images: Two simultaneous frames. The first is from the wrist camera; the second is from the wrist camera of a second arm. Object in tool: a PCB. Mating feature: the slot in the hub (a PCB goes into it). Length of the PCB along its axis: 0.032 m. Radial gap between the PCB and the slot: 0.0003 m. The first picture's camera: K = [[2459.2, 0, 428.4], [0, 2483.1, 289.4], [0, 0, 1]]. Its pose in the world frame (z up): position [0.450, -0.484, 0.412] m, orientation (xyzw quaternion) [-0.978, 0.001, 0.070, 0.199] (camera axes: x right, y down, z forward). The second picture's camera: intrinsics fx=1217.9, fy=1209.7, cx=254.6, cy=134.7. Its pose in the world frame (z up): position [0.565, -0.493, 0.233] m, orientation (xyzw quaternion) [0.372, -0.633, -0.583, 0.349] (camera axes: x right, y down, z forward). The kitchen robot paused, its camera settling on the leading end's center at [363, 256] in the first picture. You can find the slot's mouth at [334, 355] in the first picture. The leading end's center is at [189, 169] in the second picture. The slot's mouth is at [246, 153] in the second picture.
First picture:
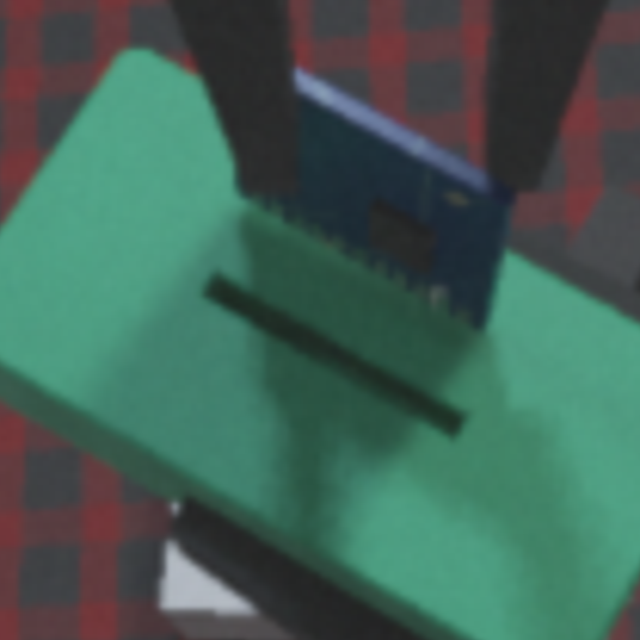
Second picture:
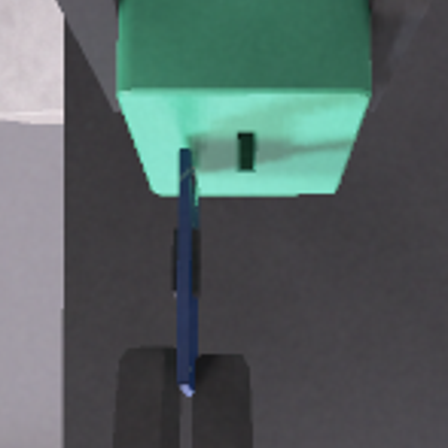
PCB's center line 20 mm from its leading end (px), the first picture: [366, 173]
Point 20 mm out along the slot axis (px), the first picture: [327, 278]
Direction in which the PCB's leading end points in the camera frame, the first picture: [-0.04, 0.30, 0.95]
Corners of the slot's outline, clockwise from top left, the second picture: [238, 132], [254, 132], [253, 172], [239, 172]
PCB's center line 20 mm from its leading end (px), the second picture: [188, 307]
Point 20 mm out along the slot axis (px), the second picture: [246, 292]
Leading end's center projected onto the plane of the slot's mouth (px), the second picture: [189, 156]
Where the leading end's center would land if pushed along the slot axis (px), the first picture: [363, 264]
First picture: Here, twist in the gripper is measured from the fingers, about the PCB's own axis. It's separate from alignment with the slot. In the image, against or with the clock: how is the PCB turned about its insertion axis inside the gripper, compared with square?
with the clock
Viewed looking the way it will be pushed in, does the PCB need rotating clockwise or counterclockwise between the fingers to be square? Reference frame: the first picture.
counterclockwise
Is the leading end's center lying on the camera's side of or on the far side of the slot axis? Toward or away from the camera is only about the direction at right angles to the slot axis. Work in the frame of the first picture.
Far side
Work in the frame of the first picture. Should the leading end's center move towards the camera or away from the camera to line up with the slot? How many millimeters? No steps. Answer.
7.9 mm towards
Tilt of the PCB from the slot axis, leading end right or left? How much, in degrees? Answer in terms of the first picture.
1° left
